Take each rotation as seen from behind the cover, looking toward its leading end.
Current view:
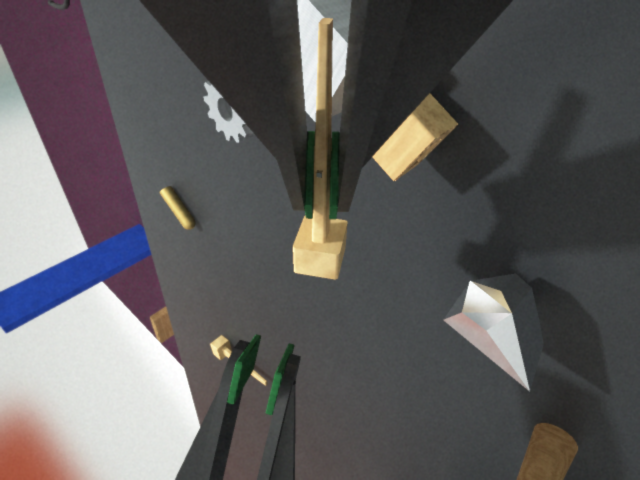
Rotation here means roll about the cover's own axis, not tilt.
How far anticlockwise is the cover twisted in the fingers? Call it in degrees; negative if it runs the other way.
-10.3
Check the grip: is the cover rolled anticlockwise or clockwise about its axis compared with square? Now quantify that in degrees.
Clockwise, 10.3°
